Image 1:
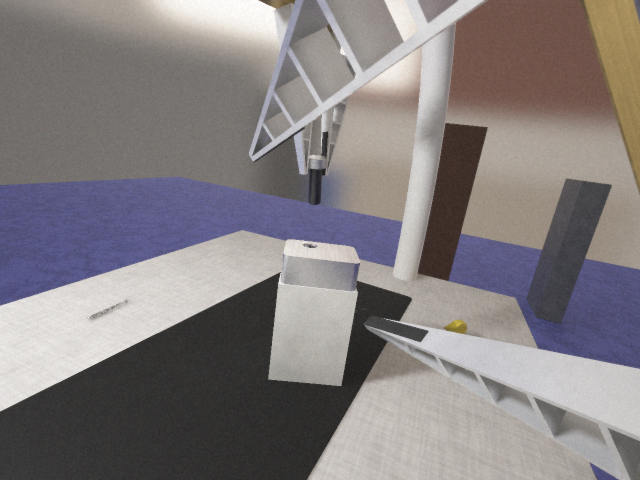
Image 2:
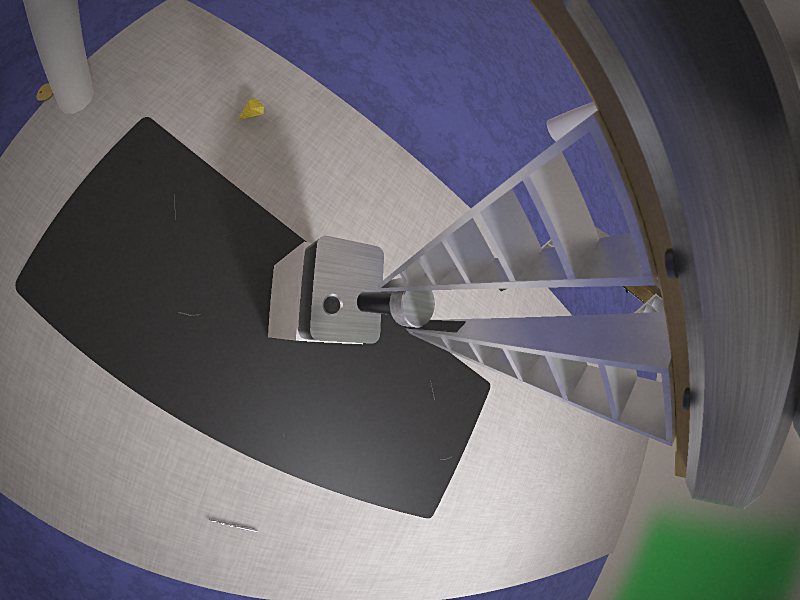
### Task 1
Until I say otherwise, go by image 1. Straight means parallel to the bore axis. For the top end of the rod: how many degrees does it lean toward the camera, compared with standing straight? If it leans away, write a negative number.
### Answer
+8°
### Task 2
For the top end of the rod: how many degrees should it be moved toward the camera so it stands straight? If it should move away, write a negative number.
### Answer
-8°
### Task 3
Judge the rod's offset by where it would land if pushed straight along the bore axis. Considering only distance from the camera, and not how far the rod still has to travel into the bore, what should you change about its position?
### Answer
Move it farther from the camera
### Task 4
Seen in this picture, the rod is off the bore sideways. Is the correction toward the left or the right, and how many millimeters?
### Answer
Toward the right, 1.0 mm
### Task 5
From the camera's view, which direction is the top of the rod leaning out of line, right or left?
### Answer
Left
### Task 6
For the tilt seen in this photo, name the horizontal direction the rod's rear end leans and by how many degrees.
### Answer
Left, 5°
